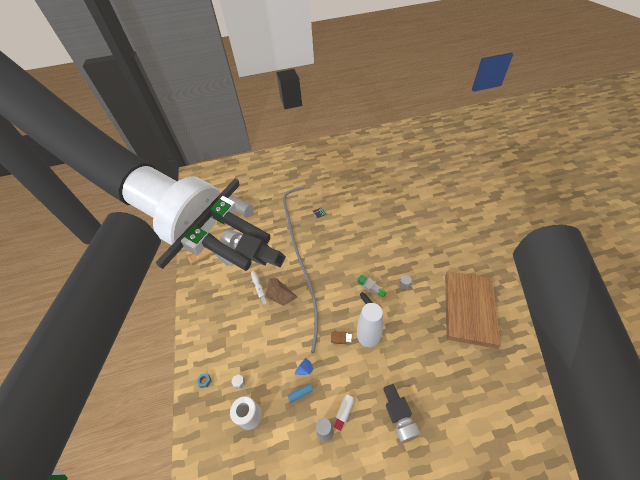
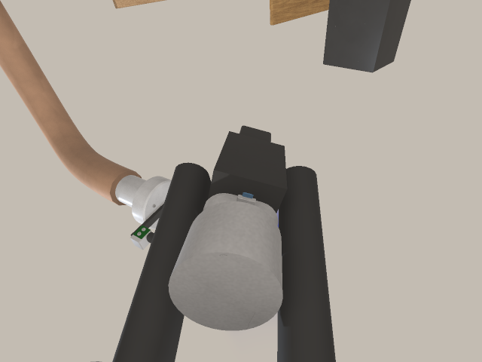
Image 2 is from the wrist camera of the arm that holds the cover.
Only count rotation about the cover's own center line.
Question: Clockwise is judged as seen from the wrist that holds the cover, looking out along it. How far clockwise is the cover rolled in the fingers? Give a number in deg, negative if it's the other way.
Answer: 15
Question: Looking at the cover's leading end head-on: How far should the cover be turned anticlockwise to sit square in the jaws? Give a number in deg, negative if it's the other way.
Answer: -15
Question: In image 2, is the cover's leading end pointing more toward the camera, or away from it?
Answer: away
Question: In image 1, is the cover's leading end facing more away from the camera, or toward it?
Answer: toward
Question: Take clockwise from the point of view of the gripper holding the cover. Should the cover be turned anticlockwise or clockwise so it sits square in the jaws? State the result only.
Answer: anticlockwise
